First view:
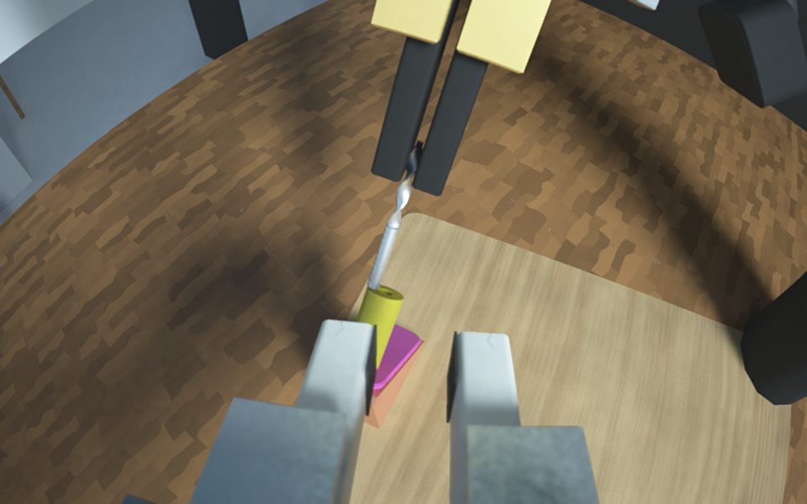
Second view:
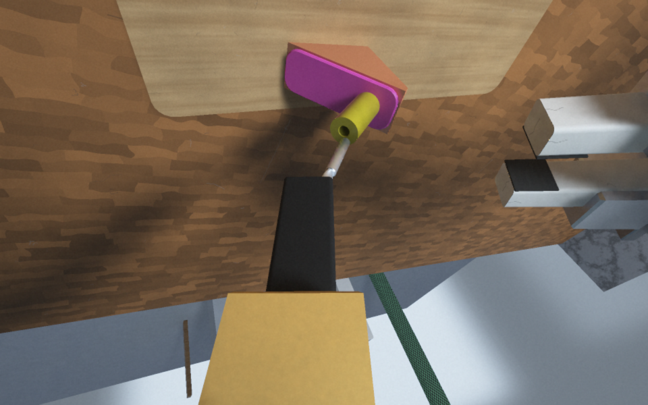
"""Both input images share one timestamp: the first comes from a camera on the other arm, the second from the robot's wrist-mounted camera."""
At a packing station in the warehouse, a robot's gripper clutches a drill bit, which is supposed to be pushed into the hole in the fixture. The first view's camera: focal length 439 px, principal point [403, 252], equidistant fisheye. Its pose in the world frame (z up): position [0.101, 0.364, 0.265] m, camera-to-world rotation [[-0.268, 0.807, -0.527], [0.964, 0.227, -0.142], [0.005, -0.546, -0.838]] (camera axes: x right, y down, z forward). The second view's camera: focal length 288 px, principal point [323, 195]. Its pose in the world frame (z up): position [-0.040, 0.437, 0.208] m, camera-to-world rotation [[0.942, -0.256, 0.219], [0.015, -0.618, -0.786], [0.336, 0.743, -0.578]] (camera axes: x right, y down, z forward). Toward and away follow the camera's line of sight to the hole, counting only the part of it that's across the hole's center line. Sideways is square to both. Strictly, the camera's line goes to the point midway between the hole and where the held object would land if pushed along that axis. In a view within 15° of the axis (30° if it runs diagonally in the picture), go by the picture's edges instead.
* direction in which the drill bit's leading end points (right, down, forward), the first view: [-0.30, 0.88, 0.36]
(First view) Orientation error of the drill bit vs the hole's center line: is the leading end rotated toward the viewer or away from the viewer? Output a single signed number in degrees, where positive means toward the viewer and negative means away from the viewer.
-9.0
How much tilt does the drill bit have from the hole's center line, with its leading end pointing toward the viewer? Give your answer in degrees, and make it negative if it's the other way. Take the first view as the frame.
-9.0
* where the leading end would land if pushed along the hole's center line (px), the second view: [345, 141]
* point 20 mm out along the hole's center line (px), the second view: [328, 149]
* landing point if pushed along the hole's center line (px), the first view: [372, 288]
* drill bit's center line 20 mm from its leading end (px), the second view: [335, 161]
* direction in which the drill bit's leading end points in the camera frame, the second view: [0.31, -0.65, 0.70]
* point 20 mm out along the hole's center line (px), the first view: [400, 250]
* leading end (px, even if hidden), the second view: [345, 141]
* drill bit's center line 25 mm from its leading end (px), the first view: [389, 236]
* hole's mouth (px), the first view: [385, 291]
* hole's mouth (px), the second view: [343, 131]
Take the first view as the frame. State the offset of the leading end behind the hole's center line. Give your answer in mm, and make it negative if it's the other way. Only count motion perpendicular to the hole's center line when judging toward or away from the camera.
-1
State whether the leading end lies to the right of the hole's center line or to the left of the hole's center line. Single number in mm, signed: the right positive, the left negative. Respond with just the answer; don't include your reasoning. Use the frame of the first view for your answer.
-6
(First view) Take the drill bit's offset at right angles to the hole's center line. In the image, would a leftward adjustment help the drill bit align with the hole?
No
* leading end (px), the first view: [373, 287]
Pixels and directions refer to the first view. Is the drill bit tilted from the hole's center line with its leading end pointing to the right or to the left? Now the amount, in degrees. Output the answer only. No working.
0.8° right
